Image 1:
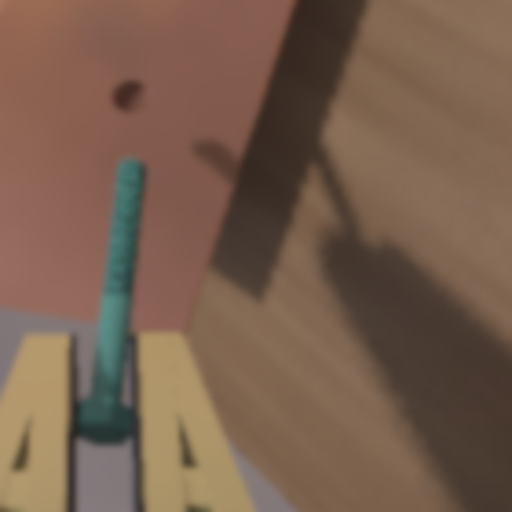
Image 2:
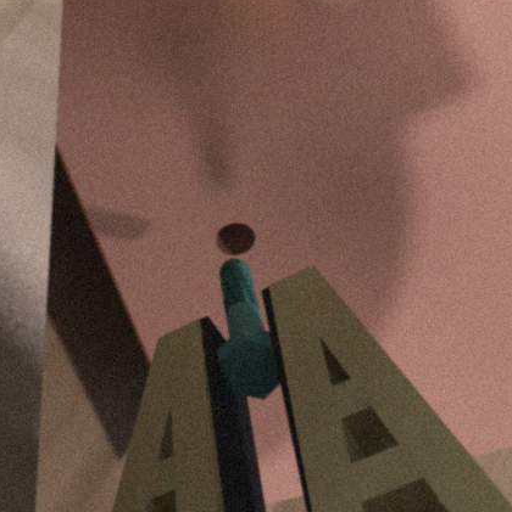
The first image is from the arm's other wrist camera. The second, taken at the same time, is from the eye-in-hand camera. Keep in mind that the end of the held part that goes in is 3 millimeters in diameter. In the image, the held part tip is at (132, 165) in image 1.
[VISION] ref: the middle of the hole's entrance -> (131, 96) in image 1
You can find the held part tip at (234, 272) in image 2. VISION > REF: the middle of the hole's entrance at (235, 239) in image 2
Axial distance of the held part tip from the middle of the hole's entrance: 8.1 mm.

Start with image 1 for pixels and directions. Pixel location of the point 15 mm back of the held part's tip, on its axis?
(115, 315)
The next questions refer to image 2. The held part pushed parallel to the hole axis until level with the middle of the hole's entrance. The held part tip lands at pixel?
(225, 224)
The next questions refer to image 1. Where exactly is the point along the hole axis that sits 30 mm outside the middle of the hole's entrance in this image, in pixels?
(141, 325)
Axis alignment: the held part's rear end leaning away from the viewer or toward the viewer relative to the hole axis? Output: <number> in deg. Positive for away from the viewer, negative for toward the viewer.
20
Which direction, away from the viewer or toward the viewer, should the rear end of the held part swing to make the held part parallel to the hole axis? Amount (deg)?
toward, 20 degrees
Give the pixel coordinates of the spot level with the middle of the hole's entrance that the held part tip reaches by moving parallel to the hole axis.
(130, 113)
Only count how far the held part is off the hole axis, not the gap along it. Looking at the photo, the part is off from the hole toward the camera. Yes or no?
No
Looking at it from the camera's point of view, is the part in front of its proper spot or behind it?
behind
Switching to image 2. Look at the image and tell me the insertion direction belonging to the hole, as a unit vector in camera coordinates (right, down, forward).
[-0.02, -0.57, 0.82]
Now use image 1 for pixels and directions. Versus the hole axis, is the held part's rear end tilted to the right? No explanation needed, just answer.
no
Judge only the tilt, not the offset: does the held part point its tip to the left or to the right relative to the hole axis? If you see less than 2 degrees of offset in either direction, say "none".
right
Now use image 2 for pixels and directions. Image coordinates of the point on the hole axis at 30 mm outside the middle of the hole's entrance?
(275, 454)
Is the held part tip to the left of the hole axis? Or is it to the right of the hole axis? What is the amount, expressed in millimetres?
left, 0.7 mm
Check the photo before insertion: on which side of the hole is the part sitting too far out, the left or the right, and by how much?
The left, 0.7 mm
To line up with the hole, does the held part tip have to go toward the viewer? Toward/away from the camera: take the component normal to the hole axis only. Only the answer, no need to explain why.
no
